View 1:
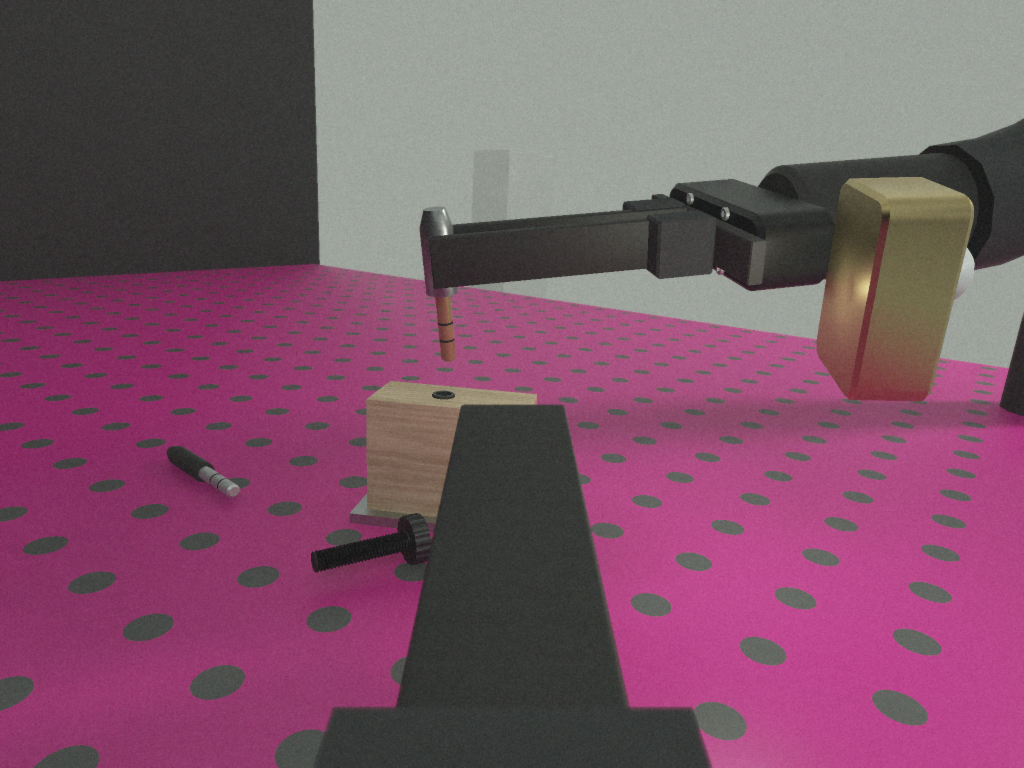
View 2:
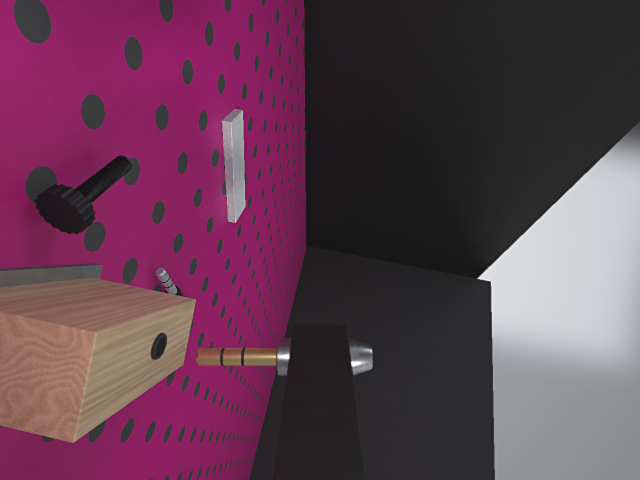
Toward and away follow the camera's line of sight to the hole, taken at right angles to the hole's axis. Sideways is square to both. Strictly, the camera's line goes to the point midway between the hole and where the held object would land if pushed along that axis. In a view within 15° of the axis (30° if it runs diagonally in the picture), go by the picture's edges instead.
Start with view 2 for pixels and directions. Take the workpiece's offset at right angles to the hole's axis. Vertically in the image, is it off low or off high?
Low
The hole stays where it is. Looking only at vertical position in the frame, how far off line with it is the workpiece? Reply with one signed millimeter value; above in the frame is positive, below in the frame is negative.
-0.7 mm
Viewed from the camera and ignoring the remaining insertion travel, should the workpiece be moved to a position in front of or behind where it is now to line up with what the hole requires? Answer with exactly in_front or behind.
behind
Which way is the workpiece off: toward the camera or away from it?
Toward the camera, 1.8 mm.
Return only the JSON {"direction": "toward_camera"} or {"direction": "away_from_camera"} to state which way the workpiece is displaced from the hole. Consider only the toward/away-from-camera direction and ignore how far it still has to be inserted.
{"direction": "toward_camera"}
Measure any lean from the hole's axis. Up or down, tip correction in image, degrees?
Up 12°
